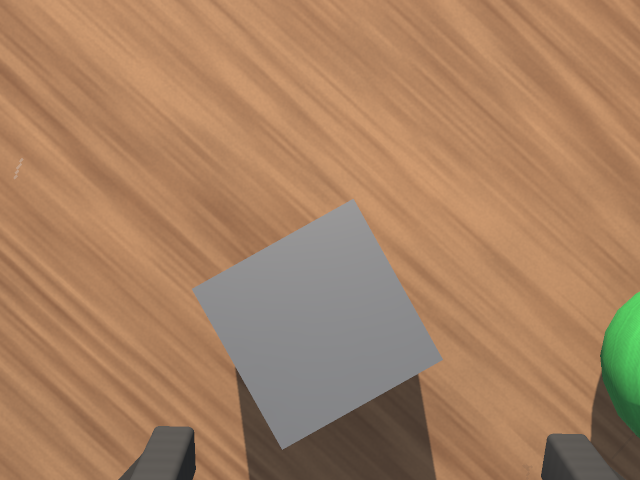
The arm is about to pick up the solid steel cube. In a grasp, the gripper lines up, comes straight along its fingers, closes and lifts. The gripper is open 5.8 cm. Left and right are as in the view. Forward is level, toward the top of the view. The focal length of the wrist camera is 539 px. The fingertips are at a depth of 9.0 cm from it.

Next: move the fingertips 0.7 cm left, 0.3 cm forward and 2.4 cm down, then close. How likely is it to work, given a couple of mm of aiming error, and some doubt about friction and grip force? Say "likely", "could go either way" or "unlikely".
unlikely
